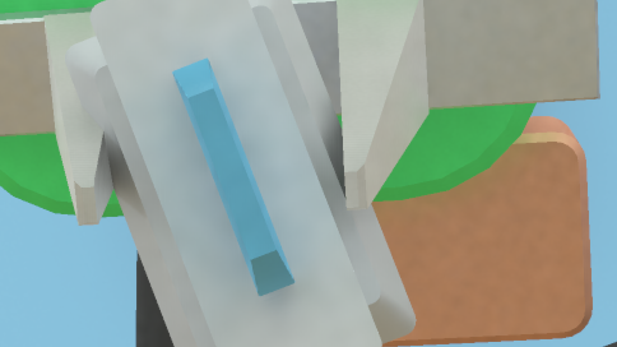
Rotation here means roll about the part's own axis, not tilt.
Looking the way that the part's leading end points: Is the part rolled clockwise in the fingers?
yes
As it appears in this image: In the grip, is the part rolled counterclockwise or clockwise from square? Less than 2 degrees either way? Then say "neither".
counterclockwise
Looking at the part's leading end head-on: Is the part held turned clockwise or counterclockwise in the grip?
counterclockwise
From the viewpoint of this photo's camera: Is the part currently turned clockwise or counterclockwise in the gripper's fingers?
counterclockwise
